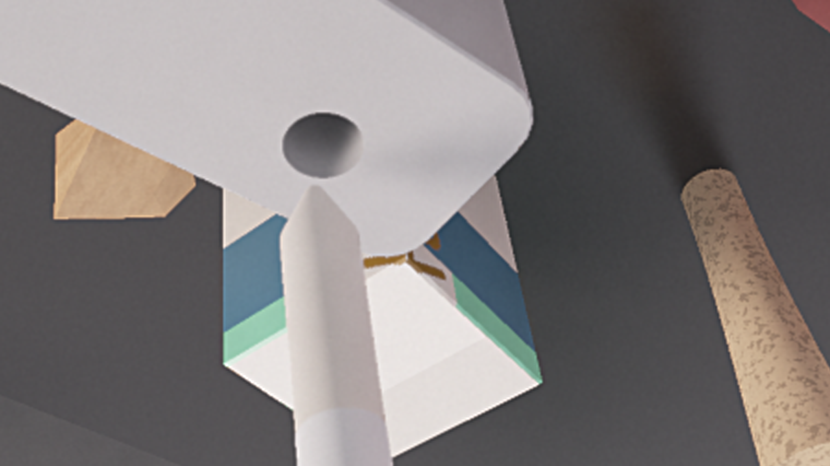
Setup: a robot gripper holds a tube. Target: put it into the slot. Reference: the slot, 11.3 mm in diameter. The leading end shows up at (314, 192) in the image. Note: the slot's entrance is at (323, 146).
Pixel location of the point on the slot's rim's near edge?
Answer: (320, 112)
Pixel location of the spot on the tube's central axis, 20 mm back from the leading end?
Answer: (326, 299)
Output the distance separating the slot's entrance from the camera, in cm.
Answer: 14.9 cm
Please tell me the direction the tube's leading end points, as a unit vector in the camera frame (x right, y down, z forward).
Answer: [-0.14, -0.82, 0.56]
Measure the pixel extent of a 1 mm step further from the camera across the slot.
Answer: 5.9
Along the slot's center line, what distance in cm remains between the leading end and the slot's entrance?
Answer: 0.57 cm
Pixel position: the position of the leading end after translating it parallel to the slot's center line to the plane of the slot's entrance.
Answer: (312, 164)
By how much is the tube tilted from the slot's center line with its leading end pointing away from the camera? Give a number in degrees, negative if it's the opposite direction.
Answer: 0
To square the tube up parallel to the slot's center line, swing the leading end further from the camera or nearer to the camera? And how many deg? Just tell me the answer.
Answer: 0°
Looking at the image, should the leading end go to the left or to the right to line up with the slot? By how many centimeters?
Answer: 0.17 cm right
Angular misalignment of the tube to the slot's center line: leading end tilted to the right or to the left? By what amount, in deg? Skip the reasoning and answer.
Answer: 1° left
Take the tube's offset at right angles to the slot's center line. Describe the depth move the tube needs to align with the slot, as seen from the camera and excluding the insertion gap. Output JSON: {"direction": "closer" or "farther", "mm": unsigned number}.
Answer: {"direction": "closer", "mm": 3.1}
